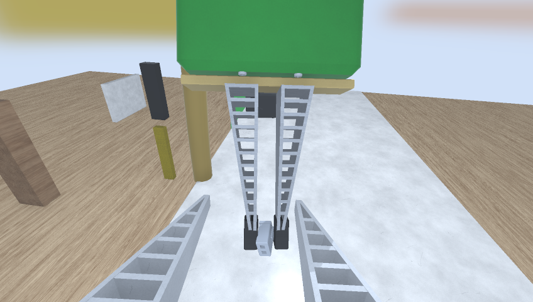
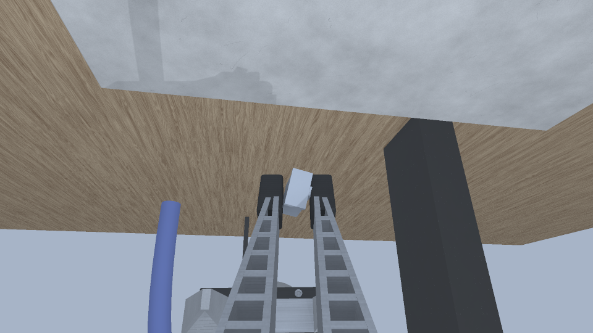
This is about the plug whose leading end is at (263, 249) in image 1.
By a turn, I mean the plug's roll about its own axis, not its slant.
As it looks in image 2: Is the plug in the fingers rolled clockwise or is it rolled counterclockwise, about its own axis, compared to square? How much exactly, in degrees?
clockwise, 12°
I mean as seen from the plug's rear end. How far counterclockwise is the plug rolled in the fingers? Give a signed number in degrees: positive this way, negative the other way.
-12
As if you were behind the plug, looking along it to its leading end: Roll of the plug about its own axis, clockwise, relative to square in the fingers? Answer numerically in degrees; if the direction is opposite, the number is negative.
12
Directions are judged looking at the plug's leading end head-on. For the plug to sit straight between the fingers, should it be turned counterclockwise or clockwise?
clockwise
